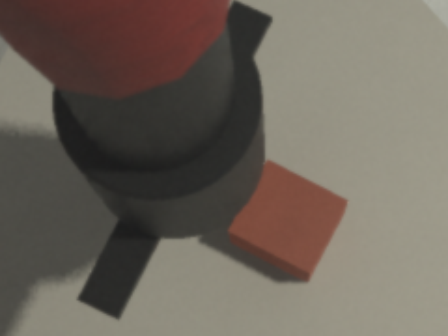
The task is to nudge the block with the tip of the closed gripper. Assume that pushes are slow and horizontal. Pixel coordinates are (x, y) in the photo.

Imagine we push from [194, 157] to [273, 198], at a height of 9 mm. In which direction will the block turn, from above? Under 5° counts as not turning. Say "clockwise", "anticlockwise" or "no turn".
clockwise
